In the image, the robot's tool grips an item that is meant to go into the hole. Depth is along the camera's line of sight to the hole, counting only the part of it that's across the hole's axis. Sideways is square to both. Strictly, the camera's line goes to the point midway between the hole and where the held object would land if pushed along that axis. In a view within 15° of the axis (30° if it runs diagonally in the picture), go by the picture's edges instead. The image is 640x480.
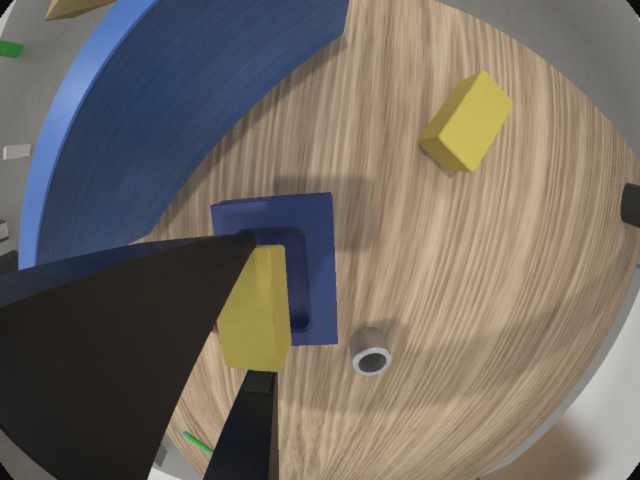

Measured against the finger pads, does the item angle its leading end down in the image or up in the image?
Down
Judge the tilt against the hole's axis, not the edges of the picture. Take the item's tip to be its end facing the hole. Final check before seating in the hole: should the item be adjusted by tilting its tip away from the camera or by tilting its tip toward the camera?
It should be adjusted by tilting its tip 12° toward the camera.
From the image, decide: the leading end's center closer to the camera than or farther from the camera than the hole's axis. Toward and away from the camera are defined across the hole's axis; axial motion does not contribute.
Farther
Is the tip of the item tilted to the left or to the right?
The tip is tilted to the right.
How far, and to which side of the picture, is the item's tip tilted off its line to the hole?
10° to the right
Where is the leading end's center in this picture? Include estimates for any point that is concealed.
(262, 298)
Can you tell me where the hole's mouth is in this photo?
(274, 286)
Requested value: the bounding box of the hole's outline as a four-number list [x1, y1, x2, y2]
[235, 229, 309, 330]
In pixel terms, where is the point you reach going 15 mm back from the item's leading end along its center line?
(253, 306)
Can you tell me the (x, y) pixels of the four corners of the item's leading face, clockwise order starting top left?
(236, 247), (283, 245), (290, 345), (246, 342)
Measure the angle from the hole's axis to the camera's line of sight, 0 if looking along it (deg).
30
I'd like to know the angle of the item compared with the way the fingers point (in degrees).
16
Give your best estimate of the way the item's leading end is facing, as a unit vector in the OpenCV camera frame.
[0.08, -0.03, 1.00]
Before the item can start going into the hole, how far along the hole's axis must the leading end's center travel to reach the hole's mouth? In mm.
9.2 mm
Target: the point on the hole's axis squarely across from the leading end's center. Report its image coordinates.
(271, 294)
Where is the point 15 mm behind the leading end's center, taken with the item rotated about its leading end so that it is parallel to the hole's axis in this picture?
(256, 314)
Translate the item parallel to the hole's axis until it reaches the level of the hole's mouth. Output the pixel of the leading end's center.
(266, 289)
